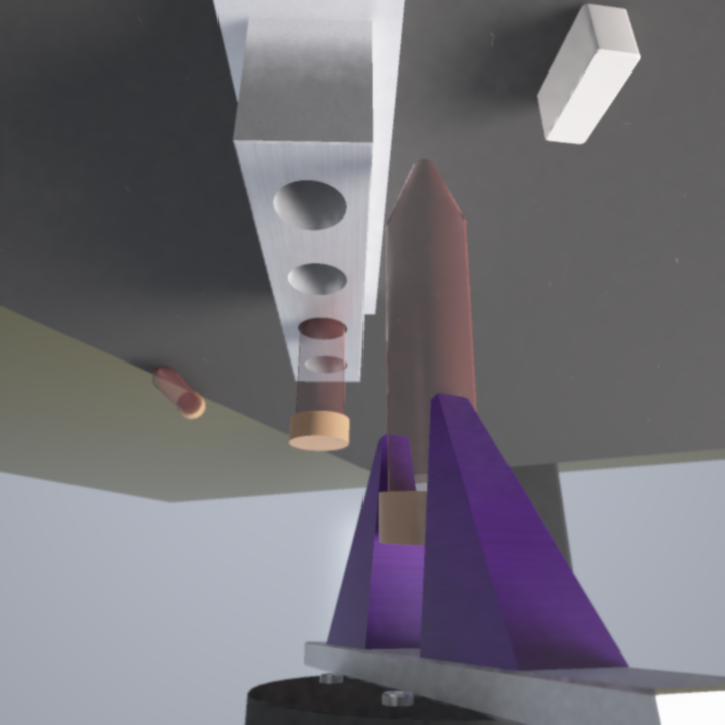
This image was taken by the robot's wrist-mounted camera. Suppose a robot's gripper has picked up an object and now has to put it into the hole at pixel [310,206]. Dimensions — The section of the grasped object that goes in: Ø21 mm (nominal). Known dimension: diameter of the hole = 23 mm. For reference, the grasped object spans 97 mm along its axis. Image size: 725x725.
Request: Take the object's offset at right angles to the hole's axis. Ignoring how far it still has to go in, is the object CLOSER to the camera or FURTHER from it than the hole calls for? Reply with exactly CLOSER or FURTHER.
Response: CLOSER

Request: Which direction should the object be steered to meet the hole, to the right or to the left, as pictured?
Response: It should be steered to the left.

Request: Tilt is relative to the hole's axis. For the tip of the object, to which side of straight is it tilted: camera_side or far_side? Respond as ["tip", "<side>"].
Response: ["tip", "camera_side"]
